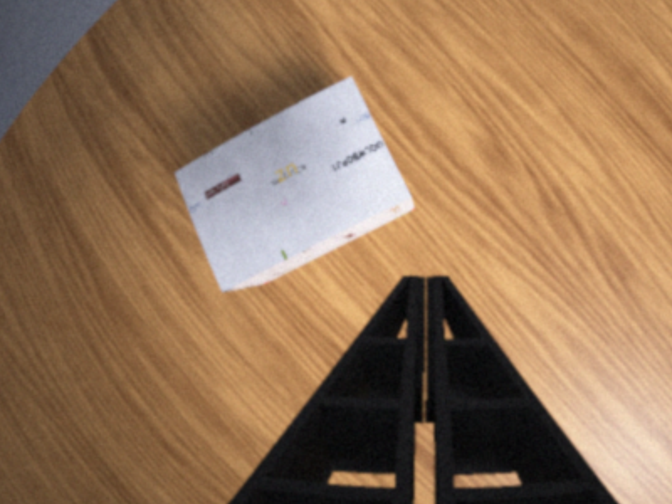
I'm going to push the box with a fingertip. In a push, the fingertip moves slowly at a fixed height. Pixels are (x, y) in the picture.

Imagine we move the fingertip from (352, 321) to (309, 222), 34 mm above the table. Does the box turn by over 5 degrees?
No.
